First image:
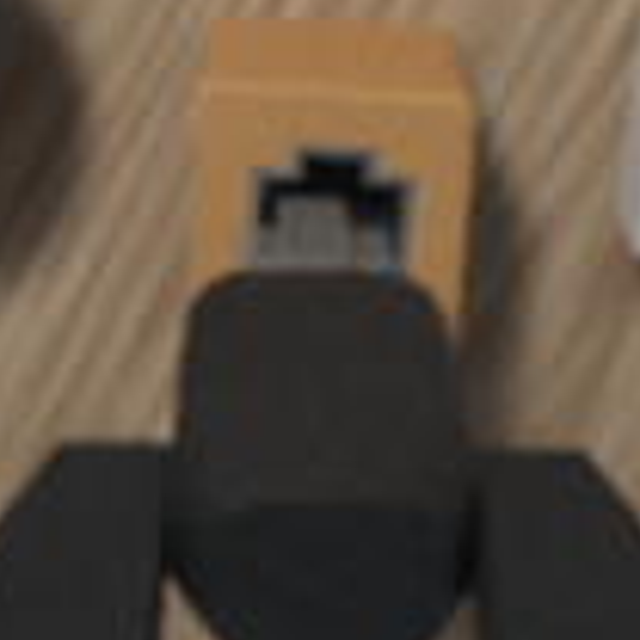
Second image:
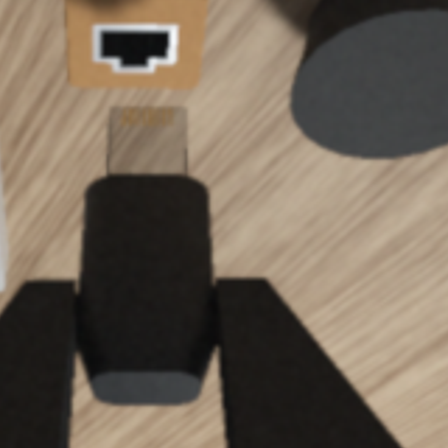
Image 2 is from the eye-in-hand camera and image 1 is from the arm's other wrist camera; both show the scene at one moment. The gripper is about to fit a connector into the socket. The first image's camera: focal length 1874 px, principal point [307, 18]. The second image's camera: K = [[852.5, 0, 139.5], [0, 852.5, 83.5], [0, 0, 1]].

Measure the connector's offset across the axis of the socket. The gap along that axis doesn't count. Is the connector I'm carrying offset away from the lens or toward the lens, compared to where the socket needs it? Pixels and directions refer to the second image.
It's offset away from the lens.
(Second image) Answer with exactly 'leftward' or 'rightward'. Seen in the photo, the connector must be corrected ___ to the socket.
leftward
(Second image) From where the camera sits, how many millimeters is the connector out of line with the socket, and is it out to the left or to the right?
2.0 mm, to the right
